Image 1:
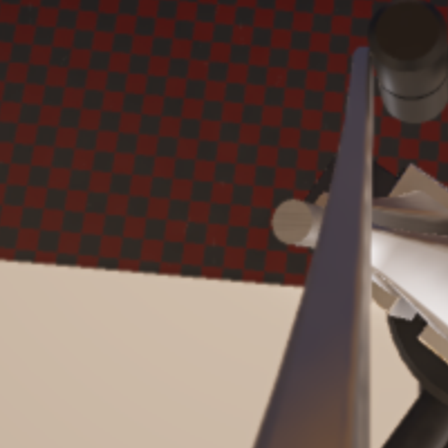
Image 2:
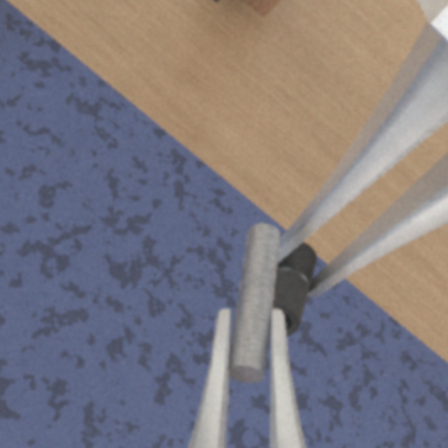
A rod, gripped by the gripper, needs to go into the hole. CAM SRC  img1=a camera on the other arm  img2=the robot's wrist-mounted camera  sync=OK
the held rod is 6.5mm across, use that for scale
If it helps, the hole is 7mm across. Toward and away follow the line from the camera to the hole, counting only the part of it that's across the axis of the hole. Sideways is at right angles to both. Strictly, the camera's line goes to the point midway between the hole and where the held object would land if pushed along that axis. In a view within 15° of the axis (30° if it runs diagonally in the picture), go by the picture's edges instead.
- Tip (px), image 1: (292, 221)
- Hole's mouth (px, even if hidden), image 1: (415, 90)
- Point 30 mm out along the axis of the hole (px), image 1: (422, 141)
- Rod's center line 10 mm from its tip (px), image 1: (317, 226)
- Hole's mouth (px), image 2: (276, 320)
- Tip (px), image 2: (263, 233)
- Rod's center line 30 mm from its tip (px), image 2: (246, 370)
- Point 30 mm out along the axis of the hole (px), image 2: (244, 428)
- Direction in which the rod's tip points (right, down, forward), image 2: [0.14, -0.83, 0.53]
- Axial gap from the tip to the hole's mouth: 2.6 mm
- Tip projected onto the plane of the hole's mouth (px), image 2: (266, 225)
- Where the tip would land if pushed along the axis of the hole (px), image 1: (289, 218)
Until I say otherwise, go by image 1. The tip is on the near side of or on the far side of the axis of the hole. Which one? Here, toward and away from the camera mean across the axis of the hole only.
Near side
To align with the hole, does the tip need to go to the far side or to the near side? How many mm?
Far side, 10.5 mm
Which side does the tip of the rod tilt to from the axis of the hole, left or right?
Left
